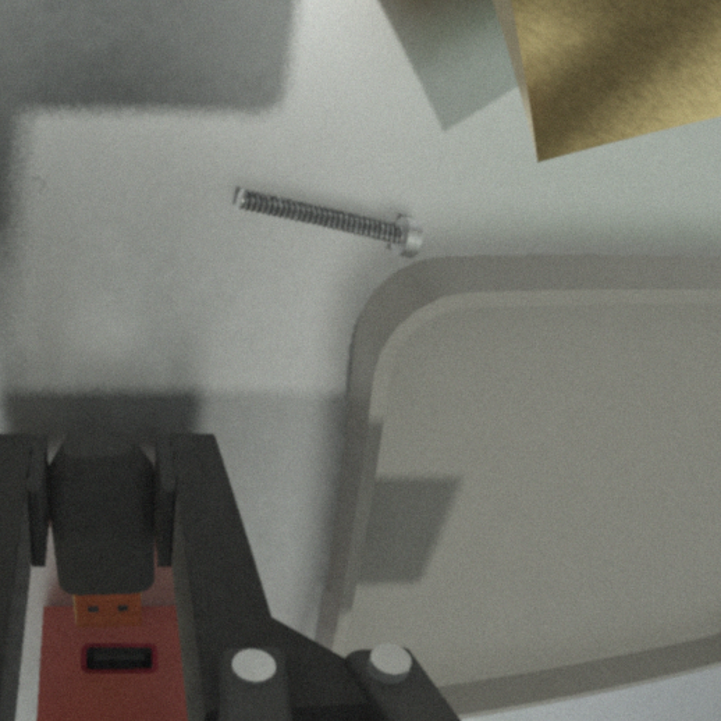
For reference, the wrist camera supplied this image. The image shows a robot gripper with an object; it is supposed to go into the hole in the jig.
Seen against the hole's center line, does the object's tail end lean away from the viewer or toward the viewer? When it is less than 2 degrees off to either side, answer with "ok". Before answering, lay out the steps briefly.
Tip at (109,618)
30 mm back along its center line: (101,500)
If it were straight, that would be at (110,501)
The difference has a component of 0.4 px away from the viewer
At about 4.33 px/mm, that's 0.4 / 4.33 = 0.1 mm
Its tail end leans asin(0.1 / 30) = 0° that way
Answer: ok
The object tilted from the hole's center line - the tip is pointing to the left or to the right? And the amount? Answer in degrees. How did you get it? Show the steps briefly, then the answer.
Tip at (109,618)
30 mm back along its center line: (101,500)
If it were straight, that would be at (110,501)
The difference has a component of 8.8 px to the left
At about 6.31 px/mm, that's 8.8 / 6.31 = 1.4 mm
Its tail end leans asin(1.4 / 30) = 3° that way, so its tip points to the right
Answer: Right, 3 degrees
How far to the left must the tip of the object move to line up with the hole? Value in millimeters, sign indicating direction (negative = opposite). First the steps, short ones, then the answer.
Tip at (109,618), hole at (119,658)
Gap along the axis ≈ 9.0 mm
Pushed straight in, it lands at (108,647)
Its miss has a component of 10.8 px to the left
Scale that way ≈ 5.19 px/mm
Offset = 10.8 / 5.19 = 2.1 mm
Answer: -2.1
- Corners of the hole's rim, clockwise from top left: (86,647), (151,647), (152,669), (86,669)
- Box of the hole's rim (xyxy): [86, 647, 152, 669]
